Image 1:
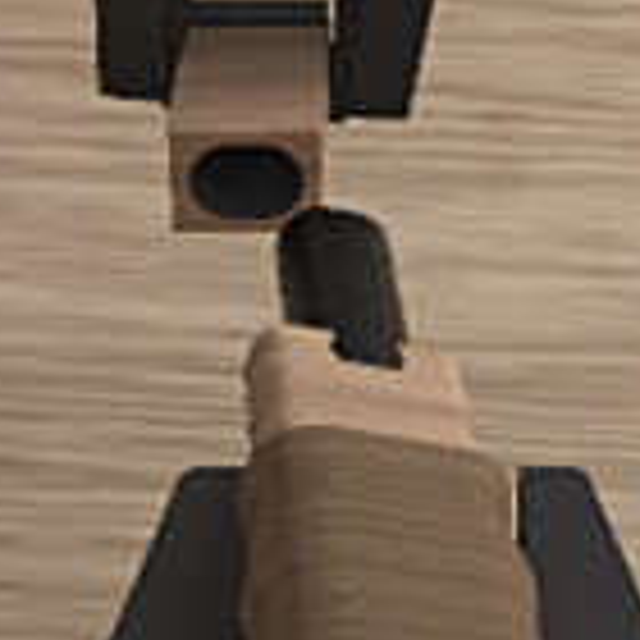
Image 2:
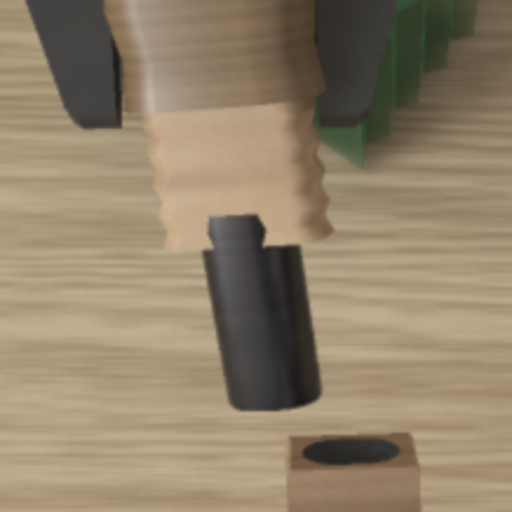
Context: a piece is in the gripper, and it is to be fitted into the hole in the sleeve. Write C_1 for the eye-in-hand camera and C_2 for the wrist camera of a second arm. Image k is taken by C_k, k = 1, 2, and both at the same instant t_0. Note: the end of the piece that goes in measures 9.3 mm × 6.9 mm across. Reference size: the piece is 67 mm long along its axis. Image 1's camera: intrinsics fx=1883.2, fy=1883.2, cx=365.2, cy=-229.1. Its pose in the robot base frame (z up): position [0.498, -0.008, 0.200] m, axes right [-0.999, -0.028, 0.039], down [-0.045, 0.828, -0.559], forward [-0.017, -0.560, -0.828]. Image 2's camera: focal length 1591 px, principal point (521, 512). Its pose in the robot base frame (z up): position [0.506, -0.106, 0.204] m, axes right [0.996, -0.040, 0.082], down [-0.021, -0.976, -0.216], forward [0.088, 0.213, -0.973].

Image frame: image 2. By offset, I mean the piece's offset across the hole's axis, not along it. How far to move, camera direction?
3 mm toward the camera.
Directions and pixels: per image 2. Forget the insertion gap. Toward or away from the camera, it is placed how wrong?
Too far away from the camera
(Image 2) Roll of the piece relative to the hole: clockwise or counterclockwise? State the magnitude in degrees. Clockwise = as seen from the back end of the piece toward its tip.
Clockwise, 17°
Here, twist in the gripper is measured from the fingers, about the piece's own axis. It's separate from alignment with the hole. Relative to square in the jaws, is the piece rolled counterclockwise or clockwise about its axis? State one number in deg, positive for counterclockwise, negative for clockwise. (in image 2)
-17
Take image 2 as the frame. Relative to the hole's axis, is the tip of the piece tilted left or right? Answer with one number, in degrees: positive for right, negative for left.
6
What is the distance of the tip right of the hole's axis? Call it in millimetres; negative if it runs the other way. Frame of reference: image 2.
-7
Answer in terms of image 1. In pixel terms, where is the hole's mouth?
(246, 181)
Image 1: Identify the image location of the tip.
(332, 243)
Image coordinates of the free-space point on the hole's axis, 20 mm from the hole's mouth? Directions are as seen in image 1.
(230, 336)
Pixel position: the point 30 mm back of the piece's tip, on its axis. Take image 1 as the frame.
(375, 517)
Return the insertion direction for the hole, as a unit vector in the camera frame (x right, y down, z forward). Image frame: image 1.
[0.00, -0.35, 0.94]
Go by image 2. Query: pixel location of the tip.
(276, 400)
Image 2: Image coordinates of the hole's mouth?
(351, 451)
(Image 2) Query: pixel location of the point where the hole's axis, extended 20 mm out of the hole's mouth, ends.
(345, 249)
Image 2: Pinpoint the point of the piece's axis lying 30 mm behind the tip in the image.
(224, 85)
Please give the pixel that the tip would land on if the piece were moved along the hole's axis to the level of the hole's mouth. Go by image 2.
(278, 443)
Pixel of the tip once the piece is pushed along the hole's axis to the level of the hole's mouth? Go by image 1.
(333, 211)
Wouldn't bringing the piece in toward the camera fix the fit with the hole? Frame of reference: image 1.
Yes
